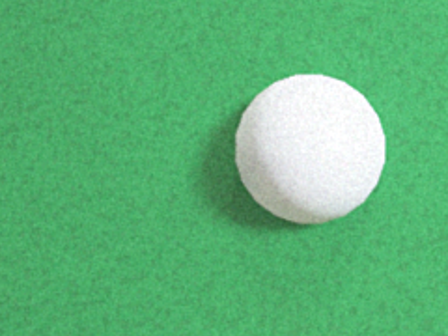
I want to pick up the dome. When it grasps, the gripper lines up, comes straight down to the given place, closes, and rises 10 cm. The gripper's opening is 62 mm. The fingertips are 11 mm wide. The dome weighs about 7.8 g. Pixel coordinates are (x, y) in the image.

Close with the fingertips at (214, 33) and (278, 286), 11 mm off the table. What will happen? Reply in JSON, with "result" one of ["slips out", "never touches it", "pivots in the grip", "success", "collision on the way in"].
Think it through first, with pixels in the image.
Way in: clear.
The fingers overlap it by 5 mm from their tips.
They meet a corner or a slope.
That's too steep for friction to hold.
Answer: {"result": "slips out"}
